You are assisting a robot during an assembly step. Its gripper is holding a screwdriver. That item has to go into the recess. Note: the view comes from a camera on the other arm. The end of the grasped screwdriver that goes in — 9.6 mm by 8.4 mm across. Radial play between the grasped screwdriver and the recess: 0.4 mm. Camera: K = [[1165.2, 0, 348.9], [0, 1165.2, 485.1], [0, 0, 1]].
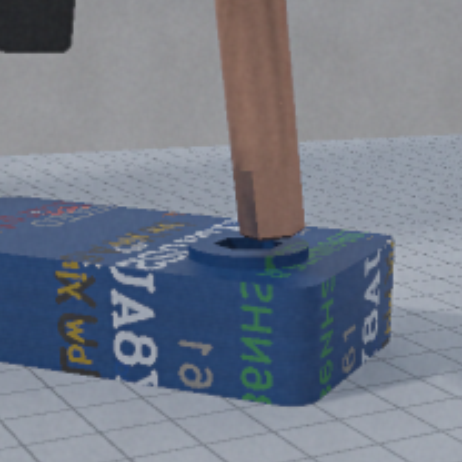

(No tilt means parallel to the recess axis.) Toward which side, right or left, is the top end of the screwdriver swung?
left
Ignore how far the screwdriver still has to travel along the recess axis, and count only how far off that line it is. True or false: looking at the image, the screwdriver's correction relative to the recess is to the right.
False
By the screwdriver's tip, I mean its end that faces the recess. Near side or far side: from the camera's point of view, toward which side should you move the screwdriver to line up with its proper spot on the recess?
Far side
